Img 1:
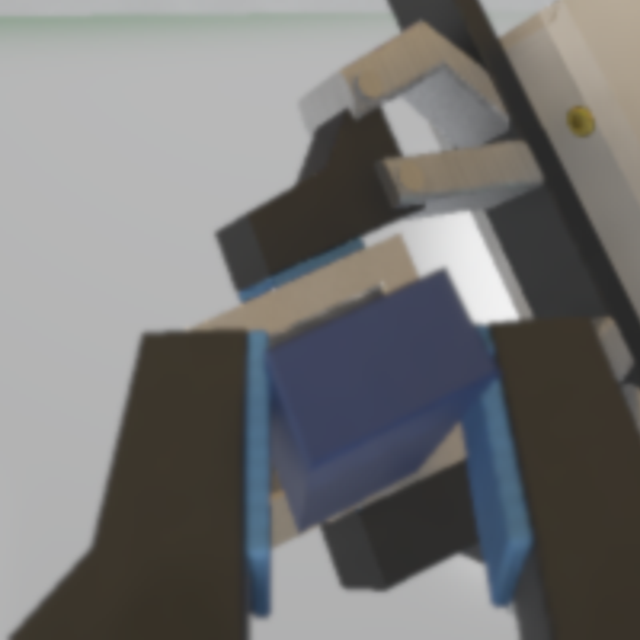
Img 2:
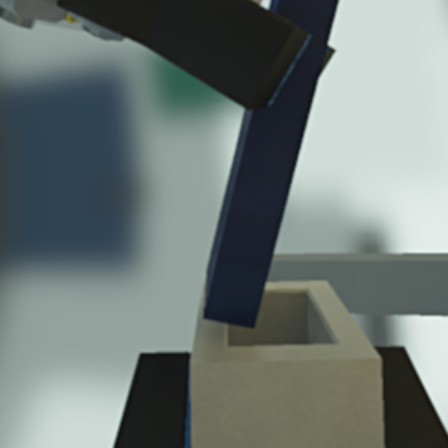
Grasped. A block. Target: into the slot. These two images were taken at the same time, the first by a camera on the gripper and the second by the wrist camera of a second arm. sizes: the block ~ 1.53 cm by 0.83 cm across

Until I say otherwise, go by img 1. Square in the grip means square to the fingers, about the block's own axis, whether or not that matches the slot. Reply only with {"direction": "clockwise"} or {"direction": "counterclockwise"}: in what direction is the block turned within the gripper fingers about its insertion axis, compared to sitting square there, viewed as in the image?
{"direction": "counterclockwise"}
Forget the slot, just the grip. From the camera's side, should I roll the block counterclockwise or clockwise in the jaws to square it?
clockwise
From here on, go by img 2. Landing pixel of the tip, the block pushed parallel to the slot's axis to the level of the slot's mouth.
[228, 312]
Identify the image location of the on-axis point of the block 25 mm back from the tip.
[261, 161]
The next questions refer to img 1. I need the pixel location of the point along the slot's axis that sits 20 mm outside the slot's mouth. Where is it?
[313, 418]
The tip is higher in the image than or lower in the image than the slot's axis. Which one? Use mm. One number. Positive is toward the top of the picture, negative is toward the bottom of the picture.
-7.4
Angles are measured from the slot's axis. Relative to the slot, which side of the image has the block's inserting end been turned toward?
Left
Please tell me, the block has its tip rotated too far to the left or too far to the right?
Too far to the left.
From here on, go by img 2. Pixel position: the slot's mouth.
[273, 313]
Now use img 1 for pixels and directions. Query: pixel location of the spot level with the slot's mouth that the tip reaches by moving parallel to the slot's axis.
[344, 459]
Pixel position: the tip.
[344, 464]
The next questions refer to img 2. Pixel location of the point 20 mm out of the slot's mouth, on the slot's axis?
[270, 196]
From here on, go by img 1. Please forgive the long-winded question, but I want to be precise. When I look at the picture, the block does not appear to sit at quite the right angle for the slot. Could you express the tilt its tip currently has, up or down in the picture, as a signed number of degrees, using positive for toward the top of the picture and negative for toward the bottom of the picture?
-17°
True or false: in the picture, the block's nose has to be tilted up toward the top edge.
True
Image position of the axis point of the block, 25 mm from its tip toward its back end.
[356, 429]
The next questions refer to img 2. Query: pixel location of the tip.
[227, 298]
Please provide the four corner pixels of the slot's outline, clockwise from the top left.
[226, 291], [306, 289], [335, 342], [227, 345]
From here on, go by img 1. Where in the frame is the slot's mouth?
[323, 390]
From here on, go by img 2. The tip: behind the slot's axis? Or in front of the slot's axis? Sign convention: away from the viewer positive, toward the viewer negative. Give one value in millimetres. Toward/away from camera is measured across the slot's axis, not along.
0.2
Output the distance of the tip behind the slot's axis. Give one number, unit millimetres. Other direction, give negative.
0.2
